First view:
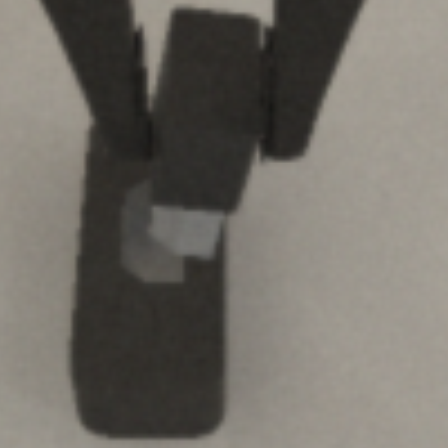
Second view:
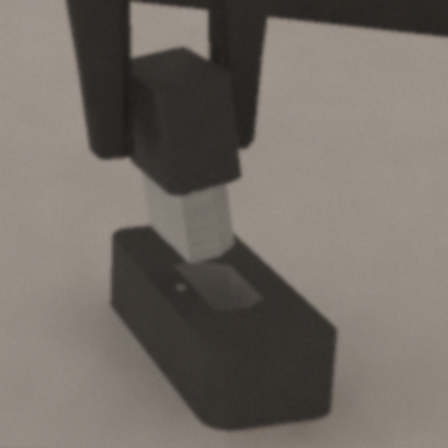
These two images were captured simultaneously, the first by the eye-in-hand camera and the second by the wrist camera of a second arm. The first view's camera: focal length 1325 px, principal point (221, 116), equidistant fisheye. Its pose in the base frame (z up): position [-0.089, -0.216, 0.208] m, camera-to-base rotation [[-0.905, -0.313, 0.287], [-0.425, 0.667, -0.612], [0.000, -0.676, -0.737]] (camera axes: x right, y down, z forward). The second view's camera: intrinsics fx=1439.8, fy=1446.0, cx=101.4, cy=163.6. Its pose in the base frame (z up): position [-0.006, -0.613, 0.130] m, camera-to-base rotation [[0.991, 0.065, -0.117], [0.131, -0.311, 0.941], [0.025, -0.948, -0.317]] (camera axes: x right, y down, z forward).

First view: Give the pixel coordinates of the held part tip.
(182, 201)

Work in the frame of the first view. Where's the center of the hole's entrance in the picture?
(153, 228)

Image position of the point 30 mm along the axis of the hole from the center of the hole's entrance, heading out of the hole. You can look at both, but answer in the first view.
(146, 117)

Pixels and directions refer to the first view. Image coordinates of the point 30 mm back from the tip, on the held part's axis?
(210, 90)

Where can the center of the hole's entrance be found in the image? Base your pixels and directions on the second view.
(220, 284)

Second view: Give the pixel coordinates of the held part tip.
(194, 237)

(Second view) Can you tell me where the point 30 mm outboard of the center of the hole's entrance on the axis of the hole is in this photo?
(228, 141)

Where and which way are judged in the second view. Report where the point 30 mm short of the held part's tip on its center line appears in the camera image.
(174, 94)

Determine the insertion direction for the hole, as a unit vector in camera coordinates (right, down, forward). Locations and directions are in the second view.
[-0.02, 0.95, 0.32]

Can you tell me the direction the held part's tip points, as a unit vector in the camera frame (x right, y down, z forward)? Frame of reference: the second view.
[0.15, 0.93, 0.33]

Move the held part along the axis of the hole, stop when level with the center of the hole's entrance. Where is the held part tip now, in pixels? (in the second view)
(192, 284)

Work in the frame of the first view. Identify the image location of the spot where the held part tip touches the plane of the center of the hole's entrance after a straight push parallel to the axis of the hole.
(183, 235)

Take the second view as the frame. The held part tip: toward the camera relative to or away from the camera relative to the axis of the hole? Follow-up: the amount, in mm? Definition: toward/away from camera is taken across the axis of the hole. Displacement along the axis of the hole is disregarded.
Toward, 1 mm

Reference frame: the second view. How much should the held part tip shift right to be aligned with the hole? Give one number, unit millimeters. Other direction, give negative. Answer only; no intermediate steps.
6

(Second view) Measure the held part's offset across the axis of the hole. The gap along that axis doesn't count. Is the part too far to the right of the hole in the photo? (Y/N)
N

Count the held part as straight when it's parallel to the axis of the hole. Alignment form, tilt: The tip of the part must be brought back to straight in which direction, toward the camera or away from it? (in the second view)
The tip must be brought back 2° toward the camera.

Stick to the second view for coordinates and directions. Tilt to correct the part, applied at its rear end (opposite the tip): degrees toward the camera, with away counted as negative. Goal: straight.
-2°
